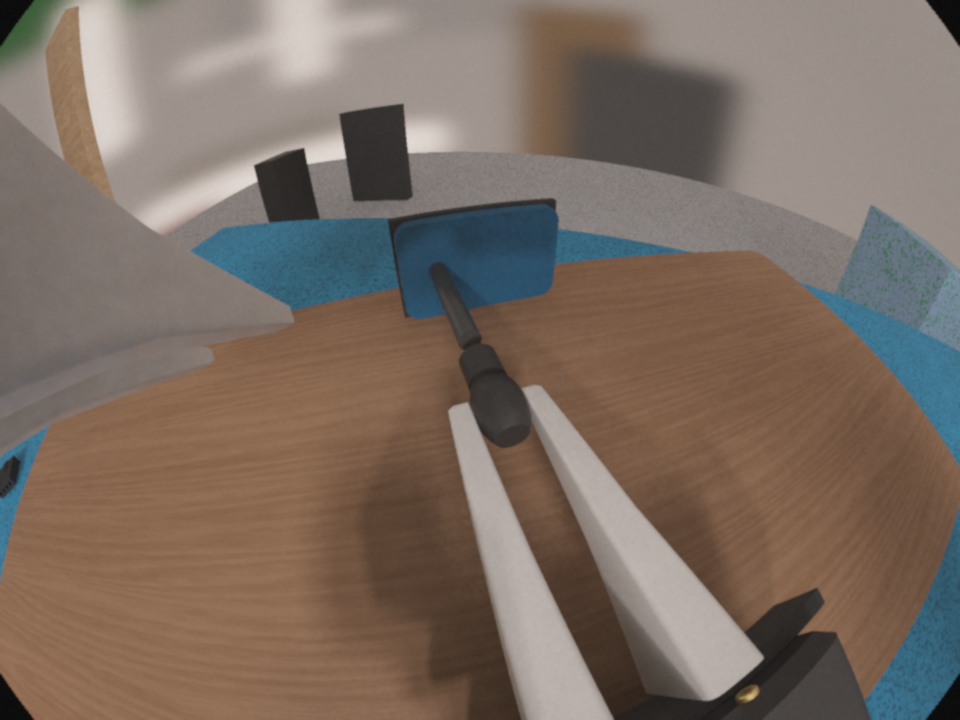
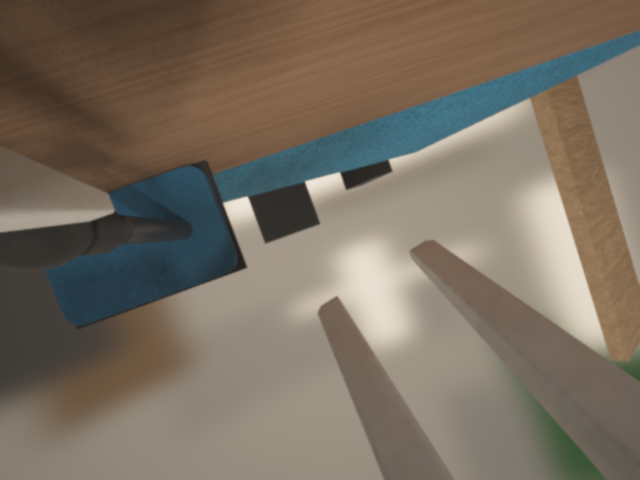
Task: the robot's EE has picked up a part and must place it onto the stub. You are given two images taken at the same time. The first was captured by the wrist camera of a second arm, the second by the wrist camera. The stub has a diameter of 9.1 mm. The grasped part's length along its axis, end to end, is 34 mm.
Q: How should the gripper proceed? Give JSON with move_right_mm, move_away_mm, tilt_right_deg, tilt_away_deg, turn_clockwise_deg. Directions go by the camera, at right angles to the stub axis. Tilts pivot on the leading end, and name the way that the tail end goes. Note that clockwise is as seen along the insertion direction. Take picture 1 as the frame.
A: {"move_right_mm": 0.3, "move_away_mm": 0.1, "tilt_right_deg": 0, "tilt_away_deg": 0, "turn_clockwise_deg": 0}
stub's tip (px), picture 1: (469, 340)
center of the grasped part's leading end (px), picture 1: (477, 358)
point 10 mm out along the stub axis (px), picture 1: (478, 358)
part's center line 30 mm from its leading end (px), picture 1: (507, 425)
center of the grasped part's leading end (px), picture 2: (100, 229)
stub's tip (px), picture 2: (117, 229)
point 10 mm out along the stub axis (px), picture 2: (98, 229)
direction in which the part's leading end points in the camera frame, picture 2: [-0.06, -0.05, 1.00]
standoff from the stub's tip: 9.7 mm
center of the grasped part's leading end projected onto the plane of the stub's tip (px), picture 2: (118, 229)
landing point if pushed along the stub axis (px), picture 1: (469, 340)
